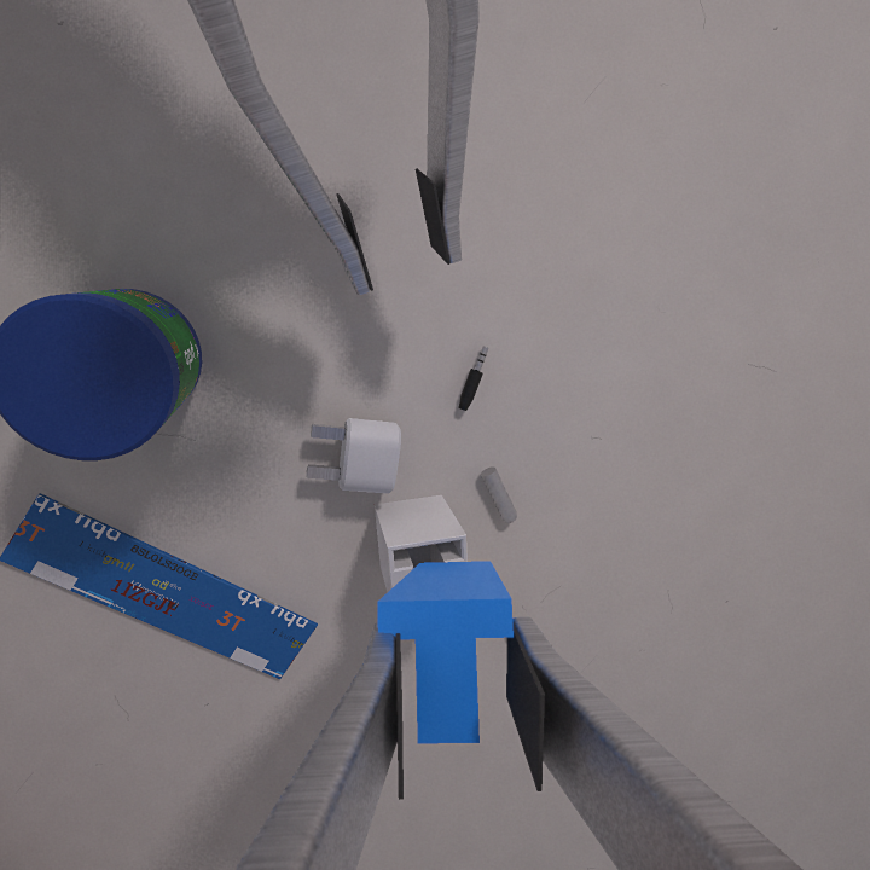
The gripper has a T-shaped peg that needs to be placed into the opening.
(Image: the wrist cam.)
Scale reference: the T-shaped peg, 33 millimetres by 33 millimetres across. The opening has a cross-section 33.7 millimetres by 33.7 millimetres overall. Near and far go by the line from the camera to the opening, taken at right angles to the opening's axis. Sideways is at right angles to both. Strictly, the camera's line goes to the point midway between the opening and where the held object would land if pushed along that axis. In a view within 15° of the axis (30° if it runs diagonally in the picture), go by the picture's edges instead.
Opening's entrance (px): [430, 577]
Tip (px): [456, 598]
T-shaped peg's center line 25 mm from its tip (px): [455, 606]
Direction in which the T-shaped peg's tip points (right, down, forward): [0.05, 0.14, 0.99]
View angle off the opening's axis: 31.4°
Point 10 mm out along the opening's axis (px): [434, 587]
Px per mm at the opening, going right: 2.0
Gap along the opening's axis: 20.7 mm
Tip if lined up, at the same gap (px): [439, 599]
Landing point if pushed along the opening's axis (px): [446, 576]
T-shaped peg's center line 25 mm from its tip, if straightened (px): [470, 629]

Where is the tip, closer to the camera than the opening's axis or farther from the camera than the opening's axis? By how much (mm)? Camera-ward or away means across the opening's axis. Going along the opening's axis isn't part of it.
3.5 mm farther

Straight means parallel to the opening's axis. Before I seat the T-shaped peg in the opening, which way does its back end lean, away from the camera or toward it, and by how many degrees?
Toward the camera, by 27.9 degrees.

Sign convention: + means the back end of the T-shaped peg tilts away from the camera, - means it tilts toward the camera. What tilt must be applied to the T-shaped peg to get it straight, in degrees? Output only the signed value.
+27.9

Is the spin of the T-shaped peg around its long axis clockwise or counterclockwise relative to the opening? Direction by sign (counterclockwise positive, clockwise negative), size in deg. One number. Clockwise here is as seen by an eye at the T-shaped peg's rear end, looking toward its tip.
-3.9

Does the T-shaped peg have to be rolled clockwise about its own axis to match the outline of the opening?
No

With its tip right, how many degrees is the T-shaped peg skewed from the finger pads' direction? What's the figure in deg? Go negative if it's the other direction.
+7.1

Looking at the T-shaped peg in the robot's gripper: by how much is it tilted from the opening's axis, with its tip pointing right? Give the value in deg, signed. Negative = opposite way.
+4.8
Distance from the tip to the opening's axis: 8.2 mm
